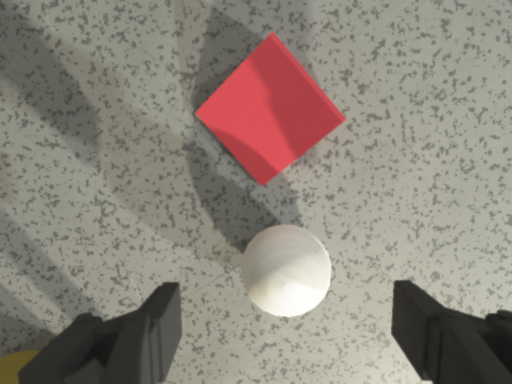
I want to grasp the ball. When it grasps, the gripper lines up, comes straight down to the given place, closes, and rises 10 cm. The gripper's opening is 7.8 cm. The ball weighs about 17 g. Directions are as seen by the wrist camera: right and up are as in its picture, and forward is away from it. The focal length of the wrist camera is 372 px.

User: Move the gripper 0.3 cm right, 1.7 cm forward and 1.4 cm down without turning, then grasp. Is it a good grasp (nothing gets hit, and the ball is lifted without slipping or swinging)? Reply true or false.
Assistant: false

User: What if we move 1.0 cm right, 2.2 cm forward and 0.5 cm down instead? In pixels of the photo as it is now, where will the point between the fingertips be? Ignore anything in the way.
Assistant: (306, 305)
